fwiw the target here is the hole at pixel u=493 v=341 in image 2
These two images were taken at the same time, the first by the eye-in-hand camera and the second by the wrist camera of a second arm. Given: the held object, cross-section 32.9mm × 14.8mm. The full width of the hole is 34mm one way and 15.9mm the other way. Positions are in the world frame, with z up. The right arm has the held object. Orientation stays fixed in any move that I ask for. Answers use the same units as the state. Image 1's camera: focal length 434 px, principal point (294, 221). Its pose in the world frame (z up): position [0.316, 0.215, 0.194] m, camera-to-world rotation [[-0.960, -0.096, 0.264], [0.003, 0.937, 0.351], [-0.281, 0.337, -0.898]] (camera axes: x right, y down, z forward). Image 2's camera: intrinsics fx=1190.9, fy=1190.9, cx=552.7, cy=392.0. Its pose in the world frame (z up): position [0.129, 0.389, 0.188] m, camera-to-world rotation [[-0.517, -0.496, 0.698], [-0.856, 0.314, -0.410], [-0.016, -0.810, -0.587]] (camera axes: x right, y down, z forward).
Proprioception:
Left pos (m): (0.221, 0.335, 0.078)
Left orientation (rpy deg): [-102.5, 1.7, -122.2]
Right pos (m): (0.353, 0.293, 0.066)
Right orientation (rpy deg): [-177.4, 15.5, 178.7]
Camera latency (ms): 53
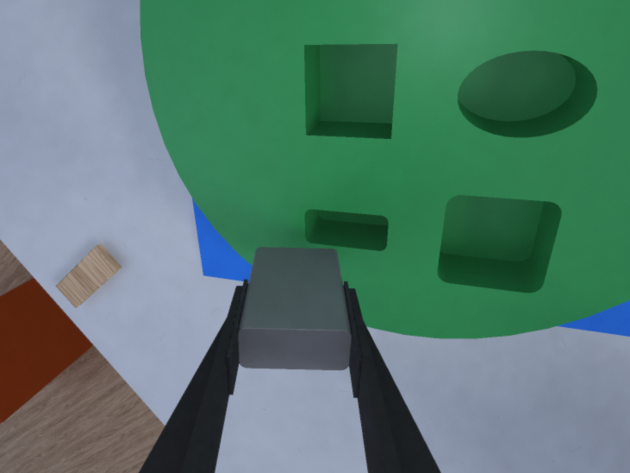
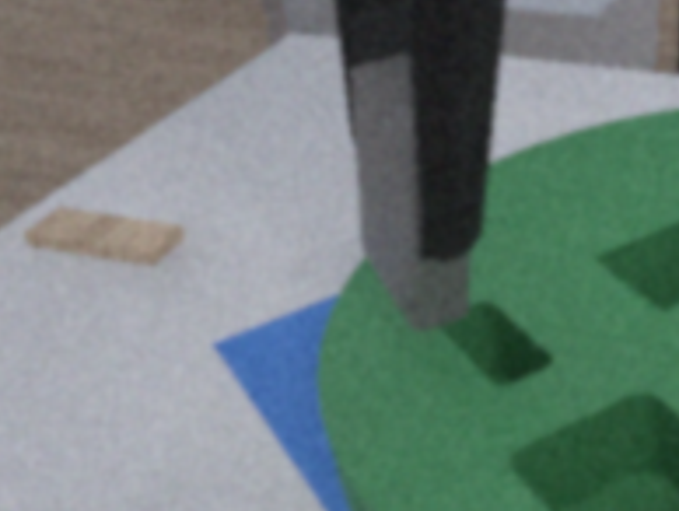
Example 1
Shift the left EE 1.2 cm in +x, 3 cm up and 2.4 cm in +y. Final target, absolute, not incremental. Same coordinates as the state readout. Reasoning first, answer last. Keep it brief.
Now at (0.221, 0.335, 0.078)
Move by (0.012, 0.024, 0.030)
x: 0.221 + 0.012 = 0.233
y: 0.335 + 0.024 = 0.359
z: 0.078 + 0.030 = 0.108
Answer: (0.233, 0.359, 0.108)
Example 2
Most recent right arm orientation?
[-177.4, 15.5, 178.7]
